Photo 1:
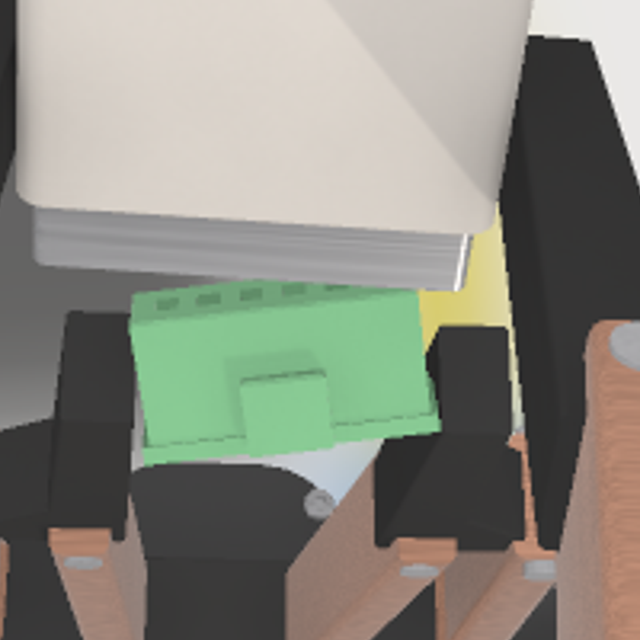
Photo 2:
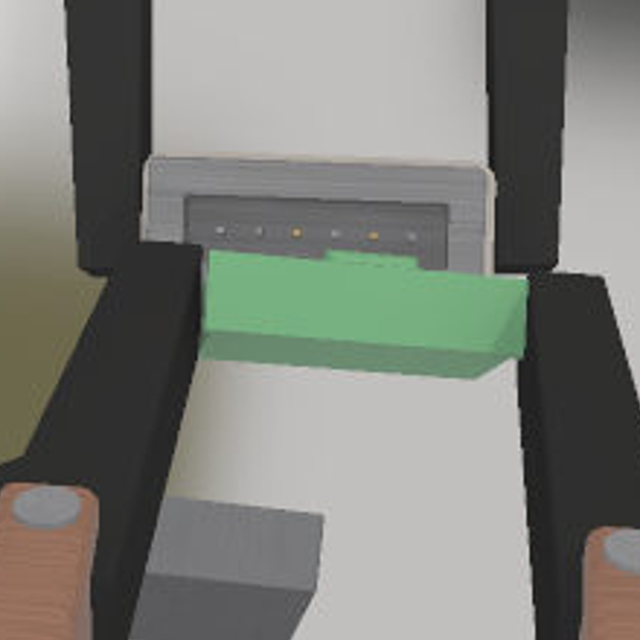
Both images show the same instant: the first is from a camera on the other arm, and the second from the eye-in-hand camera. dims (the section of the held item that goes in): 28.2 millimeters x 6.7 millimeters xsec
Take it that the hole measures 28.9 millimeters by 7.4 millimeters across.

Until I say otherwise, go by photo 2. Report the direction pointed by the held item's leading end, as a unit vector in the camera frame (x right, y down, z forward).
[-0.22, 0.20, 0.95]
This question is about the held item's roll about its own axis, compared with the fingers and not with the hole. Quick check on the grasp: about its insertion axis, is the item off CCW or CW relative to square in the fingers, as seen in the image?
CCW
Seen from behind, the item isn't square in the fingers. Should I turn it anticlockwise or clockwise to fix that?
clockwise
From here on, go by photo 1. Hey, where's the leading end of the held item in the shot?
(272, 291)
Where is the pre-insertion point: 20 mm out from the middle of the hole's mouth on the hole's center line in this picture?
(236, 393)
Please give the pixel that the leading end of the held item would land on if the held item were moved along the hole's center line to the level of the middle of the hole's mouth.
(286, 154)
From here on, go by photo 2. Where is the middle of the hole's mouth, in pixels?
(315, 232)
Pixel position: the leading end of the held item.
(338, 336)
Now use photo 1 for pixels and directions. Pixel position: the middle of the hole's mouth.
(251, 226)
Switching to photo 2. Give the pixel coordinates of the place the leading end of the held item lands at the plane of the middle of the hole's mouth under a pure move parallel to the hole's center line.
(340, 336)
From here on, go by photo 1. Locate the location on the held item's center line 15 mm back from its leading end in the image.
(290, 422)
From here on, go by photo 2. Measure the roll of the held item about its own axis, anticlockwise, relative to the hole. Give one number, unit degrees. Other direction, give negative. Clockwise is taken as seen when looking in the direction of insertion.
-2
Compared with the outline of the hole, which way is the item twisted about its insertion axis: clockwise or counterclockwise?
It's twisted clockwise.
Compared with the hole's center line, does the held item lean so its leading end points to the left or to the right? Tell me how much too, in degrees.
Left, 12°
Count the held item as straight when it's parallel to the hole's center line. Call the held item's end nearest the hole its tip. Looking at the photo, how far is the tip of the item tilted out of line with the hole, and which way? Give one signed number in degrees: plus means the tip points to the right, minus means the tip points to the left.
-12°
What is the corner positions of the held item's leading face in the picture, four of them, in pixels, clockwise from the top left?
(198, 291), (475, 315), (474, 380), (194, 358)
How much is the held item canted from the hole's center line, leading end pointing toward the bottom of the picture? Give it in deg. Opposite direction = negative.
11
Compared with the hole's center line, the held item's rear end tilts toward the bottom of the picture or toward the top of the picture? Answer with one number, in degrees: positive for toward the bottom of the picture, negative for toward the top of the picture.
-11
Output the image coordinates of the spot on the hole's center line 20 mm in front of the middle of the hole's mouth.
(309, 220)
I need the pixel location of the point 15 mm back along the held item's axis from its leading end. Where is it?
(369, 305)
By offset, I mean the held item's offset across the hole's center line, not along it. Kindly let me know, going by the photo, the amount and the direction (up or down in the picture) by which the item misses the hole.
Down, 11 mm
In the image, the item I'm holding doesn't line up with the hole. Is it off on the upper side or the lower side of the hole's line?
lower
